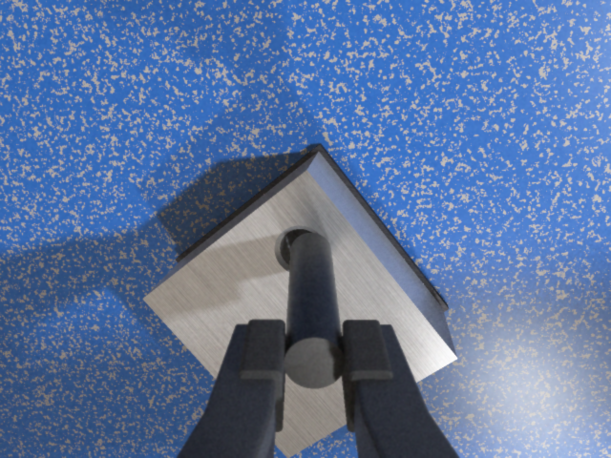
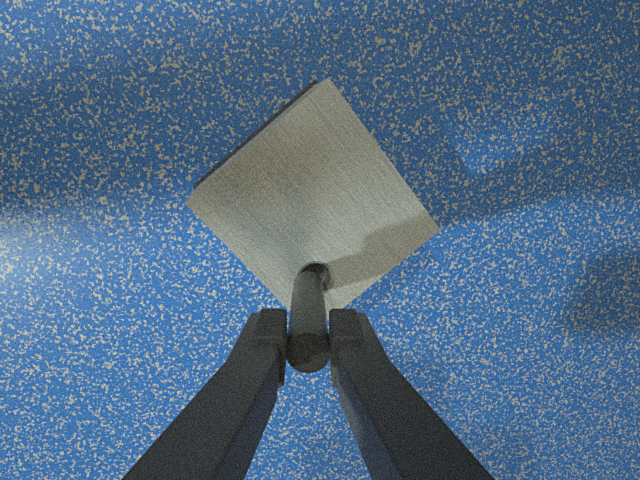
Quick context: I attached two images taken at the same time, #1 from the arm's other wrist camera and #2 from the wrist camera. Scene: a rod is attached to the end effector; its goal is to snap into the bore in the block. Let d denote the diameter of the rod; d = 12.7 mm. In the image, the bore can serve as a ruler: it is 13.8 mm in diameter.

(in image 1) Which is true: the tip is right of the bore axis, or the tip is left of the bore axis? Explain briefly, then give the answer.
Tip at (311, 251), bore at (300, 250)
Gap along the axis ≈ 3.7 mm
Pushed straight in, it lands at (312, 247)
Its miss has a component of 10.2 px right
Scale that way ≈ 3.14 px/mm
Offset = 10.2 / 3.14 = 3.2 mm
So: right
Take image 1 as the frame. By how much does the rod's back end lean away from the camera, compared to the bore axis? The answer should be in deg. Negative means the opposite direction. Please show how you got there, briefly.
Tip at (311, 251)
50 mm back along its center line: (313, 344)
If it were straight, that would be at (285, 328)
The difference has a component of 6.2 px away from the camera
At about 4.03 px/mm, that's 6.2 / 4.03 = 1.5 mm
Its back end leans asin(1.5 / 50) = 2° that way, so its tip points towards the camera
So: 2
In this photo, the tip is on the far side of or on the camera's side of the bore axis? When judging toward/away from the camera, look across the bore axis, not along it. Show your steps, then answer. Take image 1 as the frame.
Image 1: tip at (311, 251), bore at (300, 250)
Image 2: tip at (308, 285), bore at (315, 279)
Let g be the gap along the axis, d the offset away from image 1's camera, and s the offset to the right in image 1
s ≈ 3.2 mm
In image 1 it looks -1.0 mm out along the axis: 0.36 g + 0.93 d - 0.03 s = -1.0
In image 2 it looks 1.5 mm out along the axis: 0.41 g - 0.72 d - 0.56 s = 1.5
Solving: g = 3.8 mm, d = -2.4 mm
So: camera's side
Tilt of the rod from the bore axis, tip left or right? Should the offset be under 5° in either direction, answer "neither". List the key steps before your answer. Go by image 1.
Tip at (311, 251)
50 mm back along its center line: (313, 344)
If it were straight, that would be at (285, 328)
The difference has a component of 32.3 px right
At about 4.56 px/mm, that's 32.3 / 4.56 = 7.1 mm
Its back end leans asin(7.1 / 50) = 8° that way, so its tip points left
So: left
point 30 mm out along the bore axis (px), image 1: (285, 288)
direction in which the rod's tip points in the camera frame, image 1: [0.00, -0.37, 0.93]
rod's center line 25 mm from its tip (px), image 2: (308, 308)
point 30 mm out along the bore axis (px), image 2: (327, 311)
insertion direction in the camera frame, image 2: [-0.12, -0.28, 0.95]
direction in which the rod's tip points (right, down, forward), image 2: [0.00, -0.21, 0.98]
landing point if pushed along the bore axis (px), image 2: (306, 282)
